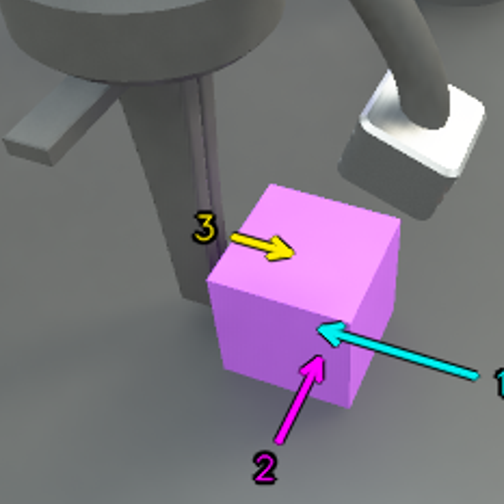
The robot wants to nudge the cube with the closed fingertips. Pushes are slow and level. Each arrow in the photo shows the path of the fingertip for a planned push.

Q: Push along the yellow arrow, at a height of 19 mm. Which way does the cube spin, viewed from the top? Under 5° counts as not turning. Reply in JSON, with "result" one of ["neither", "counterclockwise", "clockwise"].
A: {"result": "clockwise"}

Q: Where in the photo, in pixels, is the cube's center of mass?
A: (309, 296)

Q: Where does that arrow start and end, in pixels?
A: From (234, 237) to (288, 252)
